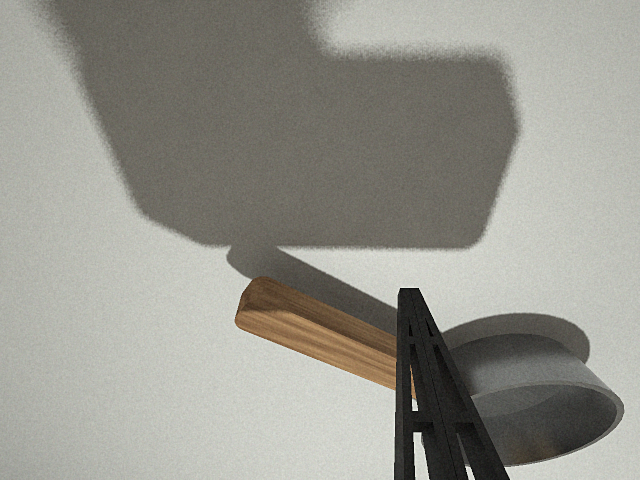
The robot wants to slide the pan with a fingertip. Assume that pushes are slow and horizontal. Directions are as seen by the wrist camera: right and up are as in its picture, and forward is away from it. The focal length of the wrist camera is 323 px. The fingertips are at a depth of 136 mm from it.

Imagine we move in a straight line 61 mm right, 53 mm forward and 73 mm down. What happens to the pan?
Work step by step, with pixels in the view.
The push goes from [408, 291] to [487, 401].
In the view, it goes mostly down.
The center of mass is at [486, 390]. Projected to the push's height, it's at [493, 408].
The push's line passes through the center of mass.
Pushing down, through the center of mass, slides it with almost no turn.
Answer: It slides along with almost no turn.

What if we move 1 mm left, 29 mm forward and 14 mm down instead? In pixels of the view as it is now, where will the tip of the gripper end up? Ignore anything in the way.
[391, 309]
